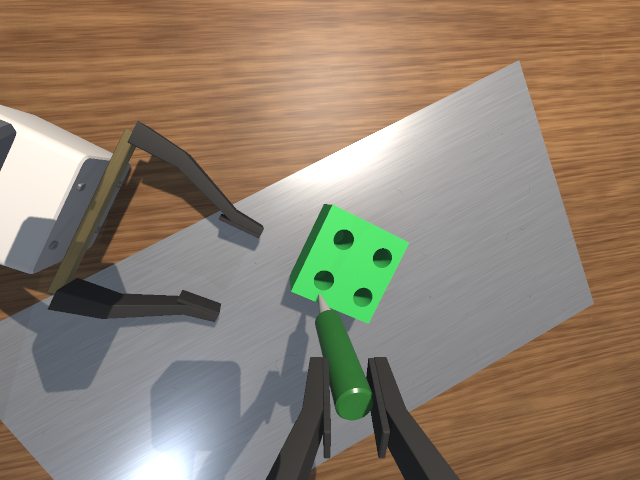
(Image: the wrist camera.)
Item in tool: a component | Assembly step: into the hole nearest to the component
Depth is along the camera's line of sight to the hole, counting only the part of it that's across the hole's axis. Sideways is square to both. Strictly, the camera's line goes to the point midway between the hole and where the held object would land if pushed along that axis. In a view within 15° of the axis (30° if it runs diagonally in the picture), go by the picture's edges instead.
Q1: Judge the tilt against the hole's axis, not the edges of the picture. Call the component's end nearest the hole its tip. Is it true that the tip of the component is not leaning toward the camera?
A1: No
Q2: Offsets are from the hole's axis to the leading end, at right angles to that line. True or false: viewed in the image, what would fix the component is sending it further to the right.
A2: True
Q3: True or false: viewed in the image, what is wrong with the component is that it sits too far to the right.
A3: False
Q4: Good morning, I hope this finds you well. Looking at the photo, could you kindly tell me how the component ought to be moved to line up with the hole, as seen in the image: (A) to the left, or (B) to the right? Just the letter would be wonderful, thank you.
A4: B
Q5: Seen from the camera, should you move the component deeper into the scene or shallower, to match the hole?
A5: Shallower
